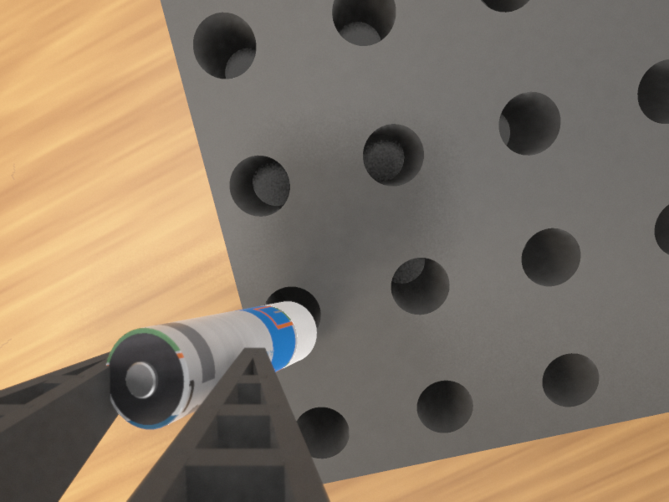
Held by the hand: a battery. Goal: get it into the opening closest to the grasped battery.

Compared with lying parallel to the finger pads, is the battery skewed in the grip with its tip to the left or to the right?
Right
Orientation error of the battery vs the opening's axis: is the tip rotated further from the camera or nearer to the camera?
Further
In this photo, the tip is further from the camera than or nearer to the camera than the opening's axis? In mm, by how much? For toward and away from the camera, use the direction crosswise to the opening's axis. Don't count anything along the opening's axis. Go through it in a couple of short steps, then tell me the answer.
Tip at (288, 331), opening at (291, 314)
Gap along the axis ≈ 10.5 mm
Pushed straight in, it lands at (291, 321)
Its miss has a component of 6.2 px further from the camera
Scale that way ≈ 2.98 px/mm
Offset = 6.2 / 2.98 = 2.1 mm
So: Further, 2.1 mm
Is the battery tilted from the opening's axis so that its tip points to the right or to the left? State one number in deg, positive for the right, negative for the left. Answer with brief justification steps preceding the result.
Tip at (288, 331)
50 mm back along its center line: (192, 363)
If it were straight, that would be at (267, 410)
The difference has a component of 85.3 px to the left
At about 4.86 px/mm, that's 85.3 / 4.86 = 17.6 mm
Its tail end leans asin(17.6 / 50) = 21° that way, so its tip points to the right
So: 21
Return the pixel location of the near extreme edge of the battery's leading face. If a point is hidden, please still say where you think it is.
(297, 303)
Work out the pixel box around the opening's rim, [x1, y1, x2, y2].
[263, 286, 320, 342]
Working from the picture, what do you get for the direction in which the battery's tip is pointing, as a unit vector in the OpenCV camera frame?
[0.31, 0.02, 0.95]
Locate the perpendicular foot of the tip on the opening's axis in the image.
(289, 324)
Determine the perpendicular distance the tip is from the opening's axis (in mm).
2.1 mm
